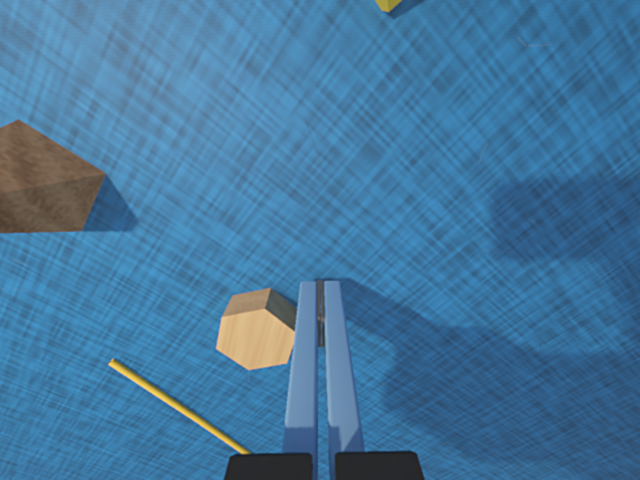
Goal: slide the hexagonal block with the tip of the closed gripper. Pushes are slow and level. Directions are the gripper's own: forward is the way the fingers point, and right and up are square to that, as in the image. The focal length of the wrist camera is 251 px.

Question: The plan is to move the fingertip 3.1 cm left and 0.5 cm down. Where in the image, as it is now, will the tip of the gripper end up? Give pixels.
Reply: (263, 301)

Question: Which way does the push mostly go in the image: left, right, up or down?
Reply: left

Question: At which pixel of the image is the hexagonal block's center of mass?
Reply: (259, 329)

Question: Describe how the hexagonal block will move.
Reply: It slides, and turns counterclockwise by about 35° (seen from above).

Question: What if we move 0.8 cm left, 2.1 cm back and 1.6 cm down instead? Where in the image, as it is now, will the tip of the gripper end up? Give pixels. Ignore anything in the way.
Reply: (305, 348)

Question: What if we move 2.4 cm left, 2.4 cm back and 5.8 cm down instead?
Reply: (278, 409)

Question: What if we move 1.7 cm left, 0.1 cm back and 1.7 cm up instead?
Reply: (285, 266)

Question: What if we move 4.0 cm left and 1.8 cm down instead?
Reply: (250, 321)

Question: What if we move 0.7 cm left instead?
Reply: (307, 293)

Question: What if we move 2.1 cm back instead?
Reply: (321, 321)
